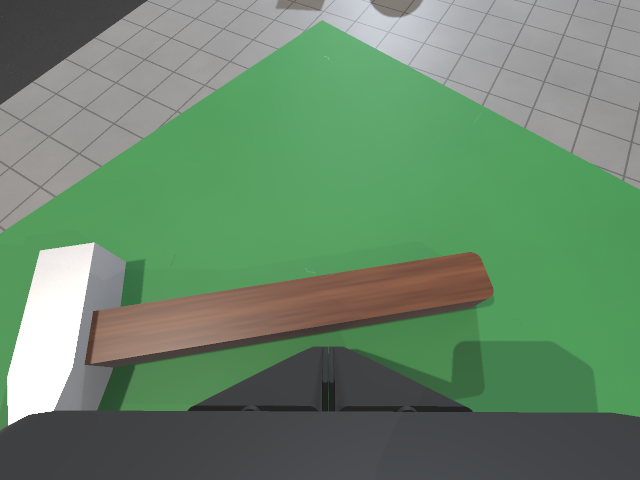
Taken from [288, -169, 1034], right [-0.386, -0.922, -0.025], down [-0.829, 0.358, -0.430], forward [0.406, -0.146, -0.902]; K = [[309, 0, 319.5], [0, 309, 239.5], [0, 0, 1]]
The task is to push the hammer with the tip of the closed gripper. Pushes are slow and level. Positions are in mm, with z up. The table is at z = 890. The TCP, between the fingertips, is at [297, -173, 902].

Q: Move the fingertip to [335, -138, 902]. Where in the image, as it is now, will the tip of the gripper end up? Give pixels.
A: [218, 308]

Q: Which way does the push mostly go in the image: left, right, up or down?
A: left

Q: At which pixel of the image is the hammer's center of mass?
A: [96, 332]

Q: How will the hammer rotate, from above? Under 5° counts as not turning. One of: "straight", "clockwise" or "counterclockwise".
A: counterclockwise

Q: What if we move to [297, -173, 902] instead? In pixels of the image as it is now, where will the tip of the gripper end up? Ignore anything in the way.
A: [328, 359]
